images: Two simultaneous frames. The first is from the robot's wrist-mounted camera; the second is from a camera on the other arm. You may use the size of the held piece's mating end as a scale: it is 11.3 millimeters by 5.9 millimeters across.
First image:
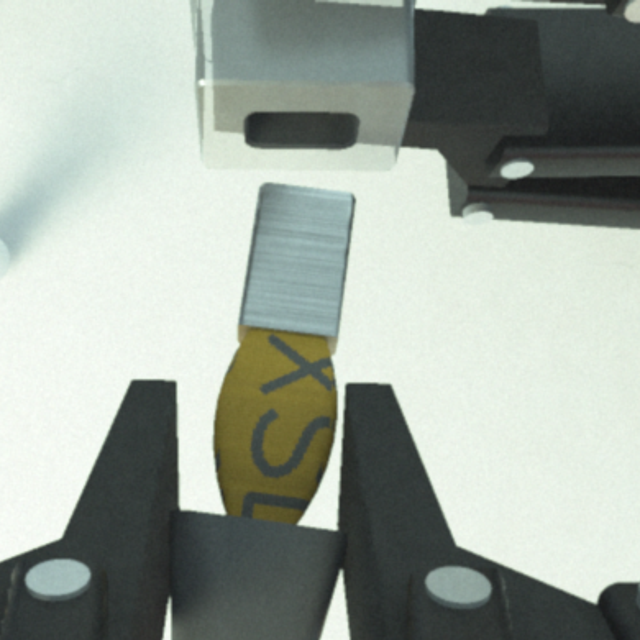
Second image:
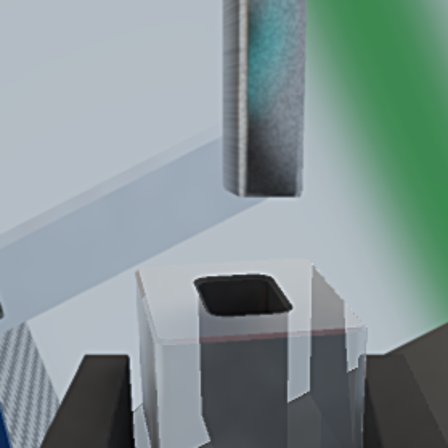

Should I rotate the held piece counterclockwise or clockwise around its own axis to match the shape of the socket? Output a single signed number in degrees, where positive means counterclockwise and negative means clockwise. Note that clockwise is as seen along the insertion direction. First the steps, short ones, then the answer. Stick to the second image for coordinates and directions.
Across its tip, its midline runs from x=231, y=193 to x=289, y=192
Matched to the socket, that would run from x=231, y=193 to x=289, y=192
So it's rolled about 0°
Final answer: 0
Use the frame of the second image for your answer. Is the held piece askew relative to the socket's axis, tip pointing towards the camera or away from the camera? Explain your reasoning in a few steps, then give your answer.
If it were straight, the held piece would be seen about 78° from end-on
It's seen about 86° from end-on
Its rear end leans 86 - 78 = 8° away from the camera, so its tip points towards the camera
Final answer: towards
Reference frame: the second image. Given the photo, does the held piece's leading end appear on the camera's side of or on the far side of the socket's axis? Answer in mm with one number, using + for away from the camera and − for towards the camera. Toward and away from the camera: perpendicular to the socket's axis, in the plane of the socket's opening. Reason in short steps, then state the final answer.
The second image: tip at x=260, y=192, socket at x=241, y=294
The first image: tip at x=306, y=199, socket at x=301, y=131
Let g be the gap along the axis, d the offset away from the second image's camera, and s the offset to the right in the second image
s ≈ 1.9 mm
In the second image it looks 9.4 mm out along the axis: 0.96 g + 0.29 d = 9.4
In the first image it looks 0.7 mm across the axis (right is positive): -0.98 d + 0.21 s = 0.7
Solving: g = 9.9 mm, d = -0.3 mm
Final answer: -0.3
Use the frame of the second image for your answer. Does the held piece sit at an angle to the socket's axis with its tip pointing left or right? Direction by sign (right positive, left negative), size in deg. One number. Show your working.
Tip at x=260, y=192
10 mm back along its center line: x=261, y=79
If it were straight, that would be at x=260, y=80
The difference has a component of 1.5 px right
At about 11.03 px/mm, that's 1.5 / 11.03 = 0.1 mm
Its rear end leans asin(0.1 / 10) = 1° that way, so its tip points left
Final answer: -1
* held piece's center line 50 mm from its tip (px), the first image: x=246, y=625
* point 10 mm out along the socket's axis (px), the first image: x=300, y=207
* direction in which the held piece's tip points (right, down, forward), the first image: [0.14, -0.96, 0.26]
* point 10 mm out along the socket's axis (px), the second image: x=240, y=191
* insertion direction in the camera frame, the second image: [0.01, 0.90, 0.44]
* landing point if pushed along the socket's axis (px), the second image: x=260, y=294
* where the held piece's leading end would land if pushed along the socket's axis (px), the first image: x=307, y=122
